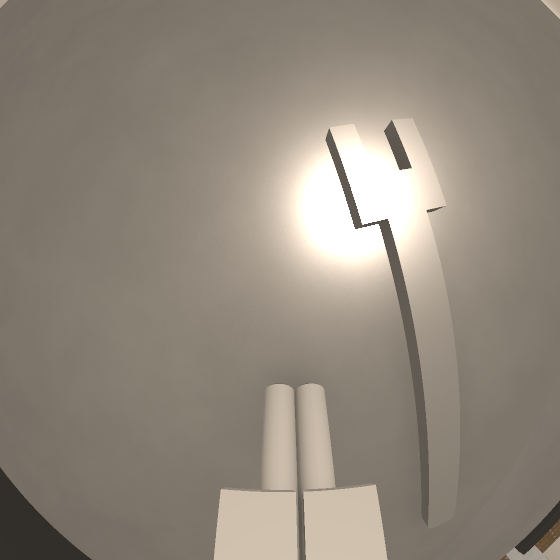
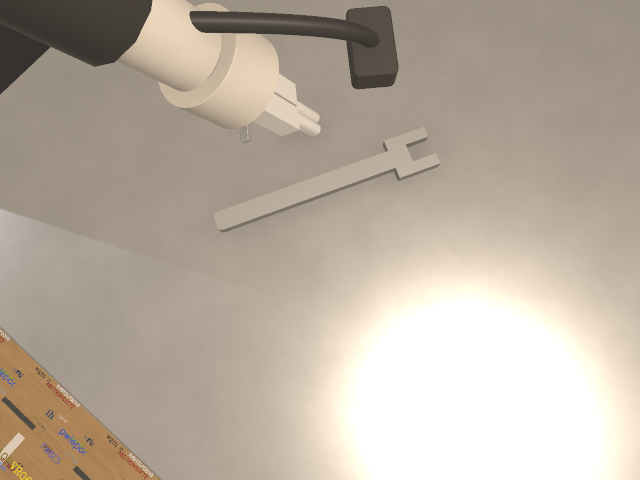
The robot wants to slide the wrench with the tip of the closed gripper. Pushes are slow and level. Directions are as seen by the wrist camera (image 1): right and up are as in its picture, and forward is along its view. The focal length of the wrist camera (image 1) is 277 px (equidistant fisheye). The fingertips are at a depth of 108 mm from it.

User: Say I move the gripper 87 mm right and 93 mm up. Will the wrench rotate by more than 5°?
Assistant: Yes
